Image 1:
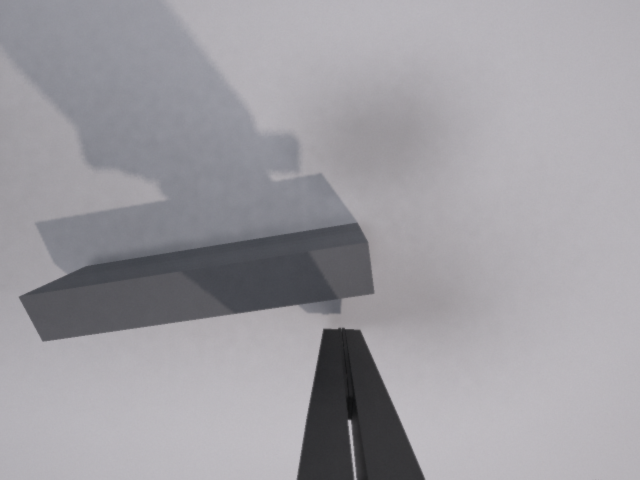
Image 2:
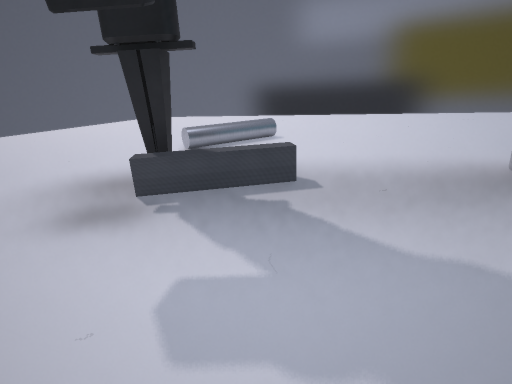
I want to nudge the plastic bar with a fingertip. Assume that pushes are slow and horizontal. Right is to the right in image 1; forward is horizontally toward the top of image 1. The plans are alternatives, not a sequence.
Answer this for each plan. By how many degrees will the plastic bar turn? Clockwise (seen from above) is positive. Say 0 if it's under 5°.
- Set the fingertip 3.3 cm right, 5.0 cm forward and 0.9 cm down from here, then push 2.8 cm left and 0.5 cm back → 0
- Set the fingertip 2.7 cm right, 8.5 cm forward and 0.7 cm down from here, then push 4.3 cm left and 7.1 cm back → 30
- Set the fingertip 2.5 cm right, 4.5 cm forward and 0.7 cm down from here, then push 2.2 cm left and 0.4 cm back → 0
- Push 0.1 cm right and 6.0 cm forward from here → -25
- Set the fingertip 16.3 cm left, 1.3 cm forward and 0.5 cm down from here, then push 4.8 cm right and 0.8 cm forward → 0
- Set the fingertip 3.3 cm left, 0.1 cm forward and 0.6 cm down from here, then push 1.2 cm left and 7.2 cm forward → -45
